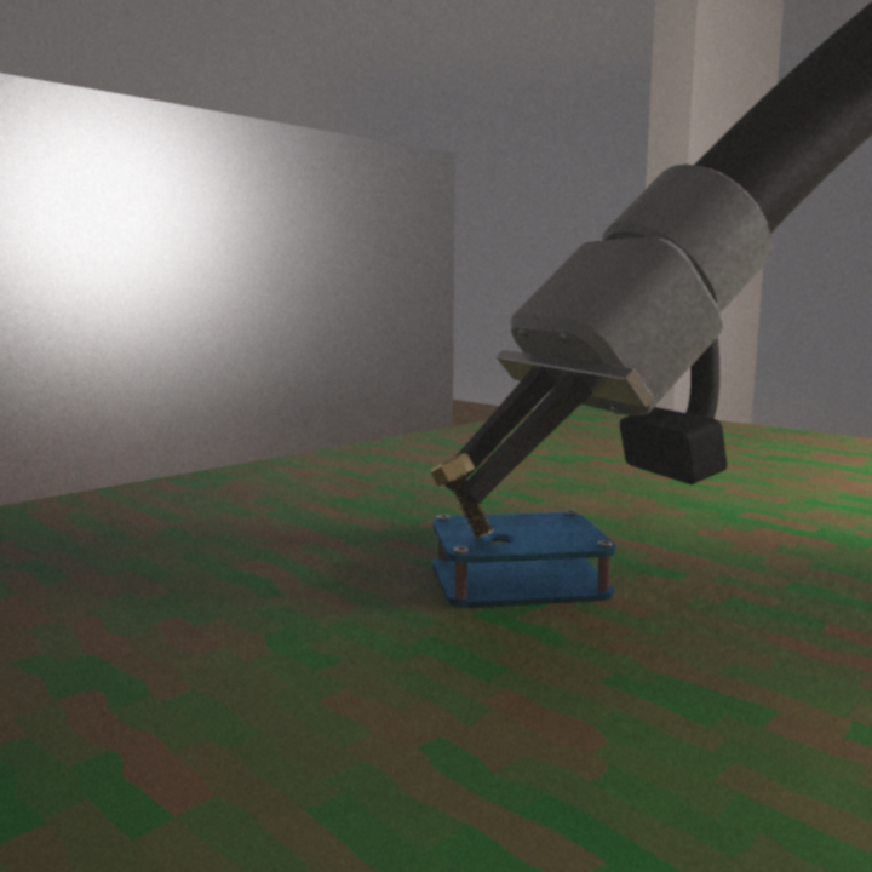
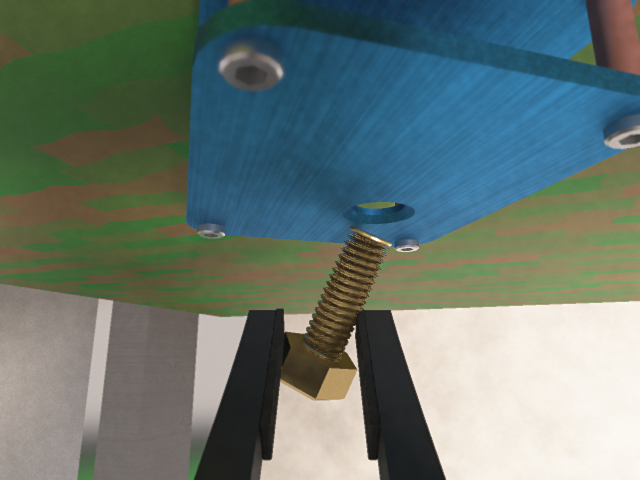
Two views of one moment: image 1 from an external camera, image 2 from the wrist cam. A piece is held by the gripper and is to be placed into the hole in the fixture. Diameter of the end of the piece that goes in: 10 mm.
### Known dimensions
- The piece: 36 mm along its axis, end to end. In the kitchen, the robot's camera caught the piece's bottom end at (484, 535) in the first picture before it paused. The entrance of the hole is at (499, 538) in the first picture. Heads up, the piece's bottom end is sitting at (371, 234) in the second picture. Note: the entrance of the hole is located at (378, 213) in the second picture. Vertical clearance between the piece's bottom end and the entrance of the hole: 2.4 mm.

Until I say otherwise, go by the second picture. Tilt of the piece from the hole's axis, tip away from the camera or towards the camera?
Towards
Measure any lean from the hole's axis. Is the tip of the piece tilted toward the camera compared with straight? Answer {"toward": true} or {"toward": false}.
{"toward": true}
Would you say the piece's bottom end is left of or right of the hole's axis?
Left
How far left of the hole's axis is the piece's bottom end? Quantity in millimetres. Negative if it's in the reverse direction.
+1.6
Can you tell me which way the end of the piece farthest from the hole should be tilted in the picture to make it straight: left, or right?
Right
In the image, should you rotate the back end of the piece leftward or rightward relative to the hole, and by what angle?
Rightward, 25°
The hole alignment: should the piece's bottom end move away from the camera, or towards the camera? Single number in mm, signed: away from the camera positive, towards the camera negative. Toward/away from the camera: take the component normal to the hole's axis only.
-6.8
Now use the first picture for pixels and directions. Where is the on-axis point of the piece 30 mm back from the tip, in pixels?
(453, 472)
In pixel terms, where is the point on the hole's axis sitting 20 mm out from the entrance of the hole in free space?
(500, 494)
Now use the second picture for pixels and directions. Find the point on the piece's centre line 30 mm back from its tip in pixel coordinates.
(316, 359)
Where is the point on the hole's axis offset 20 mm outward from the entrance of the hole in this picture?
(381, 314)
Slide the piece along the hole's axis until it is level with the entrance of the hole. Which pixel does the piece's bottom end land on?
(371, 223)
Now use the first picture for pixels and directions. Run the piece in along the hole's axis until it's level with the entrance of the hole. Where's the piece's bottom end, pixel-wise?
(484, 540)
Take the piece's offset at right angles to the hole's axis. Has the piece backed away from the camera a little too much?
No
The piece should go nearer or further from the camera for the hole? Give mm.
Further, 2.7 mm.
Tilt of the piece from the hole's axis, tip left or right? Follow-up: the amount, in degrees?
Right, 27°
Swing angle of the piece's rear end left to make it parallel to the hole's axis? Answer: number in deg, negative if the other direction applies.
-27
